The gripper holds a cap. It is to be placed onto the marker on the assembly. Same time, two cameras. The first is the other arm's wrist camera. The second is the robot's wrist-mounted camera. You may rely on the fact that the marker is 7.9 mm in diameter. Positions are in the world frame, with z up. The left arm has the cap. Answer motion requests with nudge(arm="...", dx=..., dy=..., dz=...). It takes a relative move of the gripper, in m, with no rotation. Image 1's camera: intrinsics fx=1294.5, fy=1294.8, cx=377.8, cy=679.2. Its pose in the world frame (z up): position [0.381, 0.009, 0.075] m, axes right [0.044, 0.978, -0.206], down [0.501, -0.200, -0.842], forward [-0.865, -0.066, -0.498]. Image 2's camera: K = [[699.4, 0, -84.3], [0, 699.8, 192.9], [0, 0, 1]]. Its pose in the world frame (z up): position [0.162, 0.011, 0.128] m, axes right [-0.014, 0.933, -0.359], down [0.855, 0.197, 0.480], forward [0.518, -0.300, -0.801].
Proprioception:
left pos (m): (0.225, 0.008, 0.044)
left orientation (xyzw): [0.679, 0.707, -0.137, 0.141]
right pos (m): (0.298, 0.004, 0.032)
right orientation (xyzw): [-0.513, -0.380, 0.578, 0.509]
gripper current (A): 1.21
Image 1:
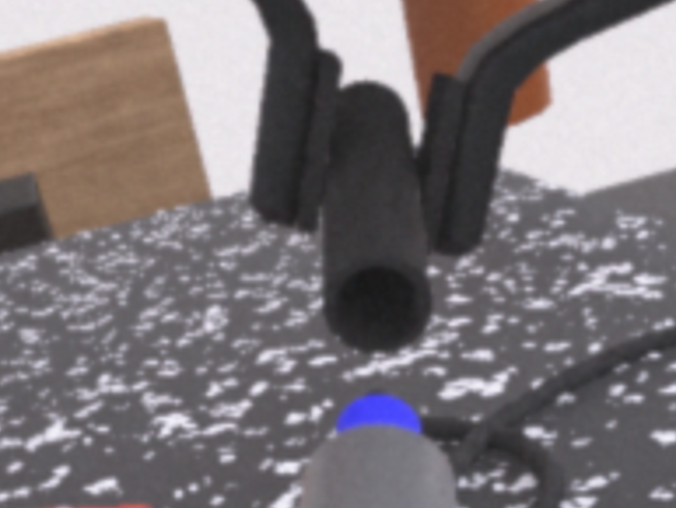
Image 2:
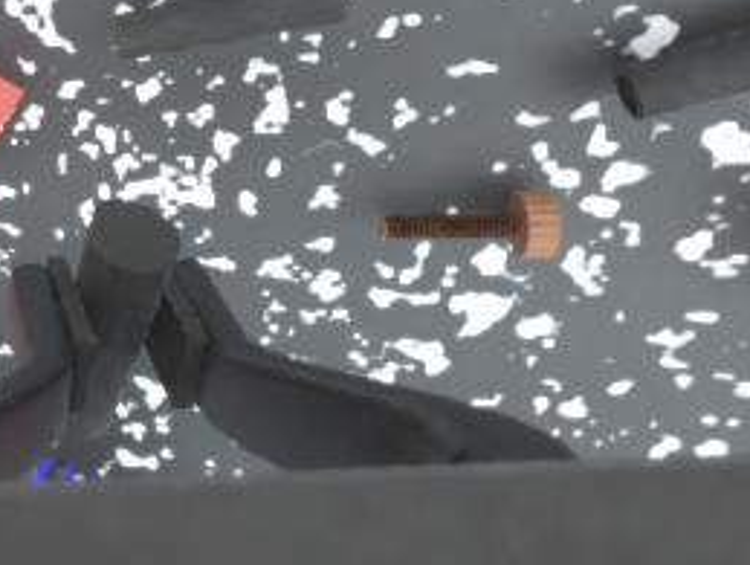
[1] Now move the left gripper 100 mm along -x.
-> nudge(arm="left", dx=-0.100, dy=0.000, dz=0.000)
